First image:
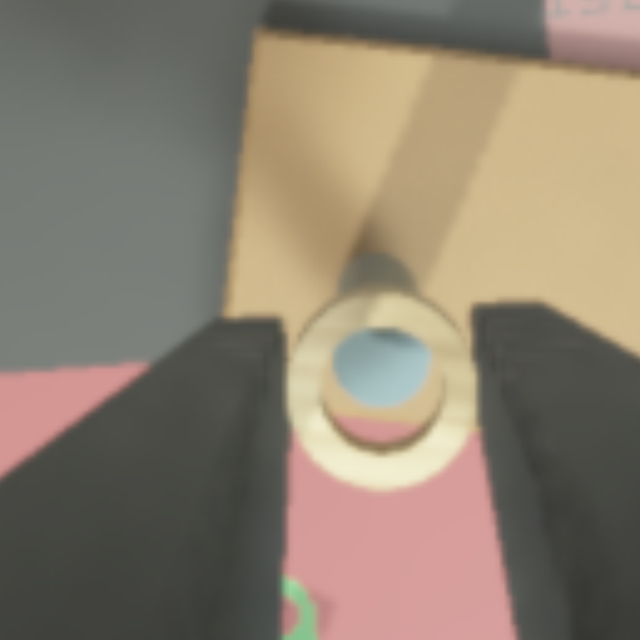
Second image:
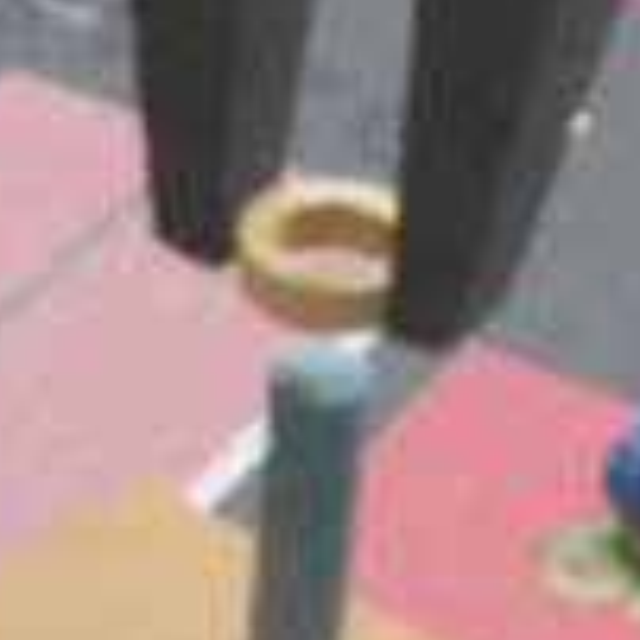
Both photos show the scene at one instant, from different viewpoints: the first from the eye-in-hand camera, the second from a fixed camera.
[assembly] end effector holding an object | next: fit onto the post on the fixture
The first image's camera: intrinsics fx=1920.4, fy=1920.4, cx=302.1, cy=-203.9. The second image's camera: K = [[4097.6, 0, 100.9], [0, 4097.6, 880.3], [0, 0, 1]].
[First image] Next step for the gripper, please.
It's lined up and straight, so push it straight on.
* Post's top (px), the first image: (380, 356)
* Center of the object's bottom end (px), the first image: (381, 377)
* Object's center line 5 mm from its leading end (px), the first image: (381, 389)
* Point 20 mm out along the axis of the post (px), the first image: (383, 400)
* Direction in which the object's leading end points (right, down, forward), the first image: [0.03, 0.09, 1.00]
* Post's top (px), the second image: (321, 372)
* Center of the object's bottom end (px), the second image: (330, 284)
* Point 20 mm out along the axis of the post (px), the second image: (338, 198)
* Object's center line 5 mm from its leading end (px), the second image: (335, 240)
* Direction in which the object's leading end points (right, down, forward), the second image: [-0.05, 0.74, 0.68]
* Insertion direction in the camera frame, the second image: [-0.04, 0.74, 0.68]
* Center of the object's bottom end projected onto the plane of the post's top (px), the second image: (321, 373)
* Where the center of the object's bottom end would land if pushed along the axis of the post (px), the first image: (379, 356)
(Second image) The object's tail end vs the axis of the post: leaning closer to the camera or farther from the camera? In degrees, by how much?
0 degrees
